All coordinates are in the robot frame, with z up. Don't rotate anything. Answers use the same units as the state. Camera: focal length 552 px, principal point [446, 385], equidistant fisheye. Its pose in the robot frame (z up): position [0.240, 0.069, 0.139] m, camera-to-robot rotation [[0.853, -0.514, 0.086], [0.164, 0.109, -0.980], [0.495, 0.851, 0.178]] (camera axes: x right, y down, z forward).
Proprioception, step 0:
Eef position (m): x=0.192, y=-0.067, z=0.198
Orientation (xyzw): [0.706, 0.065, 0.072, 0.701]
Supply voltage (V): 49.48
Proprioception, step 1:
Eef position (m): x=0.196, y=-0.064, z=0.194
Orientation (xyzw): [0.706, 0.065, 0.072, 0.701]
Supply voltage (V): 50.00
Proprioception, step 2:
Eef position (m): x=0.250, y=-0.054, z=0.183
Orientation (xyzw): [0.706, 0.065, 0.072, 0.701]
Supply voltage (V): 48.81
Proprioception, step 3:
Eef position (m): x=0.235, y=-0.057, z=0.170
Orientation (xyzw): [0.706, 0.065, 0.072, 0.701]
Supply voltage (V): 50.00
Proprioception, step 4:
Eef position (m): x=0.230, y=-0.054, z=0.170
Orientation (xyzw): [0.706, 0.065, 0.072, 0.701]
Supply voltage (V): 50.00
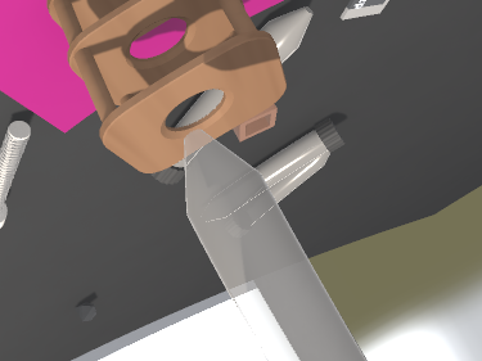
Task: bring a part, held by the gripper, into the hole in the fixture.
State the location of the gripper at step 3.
x=0.235, y=-0.057, z=0.170
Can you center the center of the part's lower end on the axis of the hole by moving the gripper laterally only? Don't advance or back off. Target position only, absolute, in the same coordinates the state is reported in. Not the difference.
x=0.231, y=-0.085, z=0.170
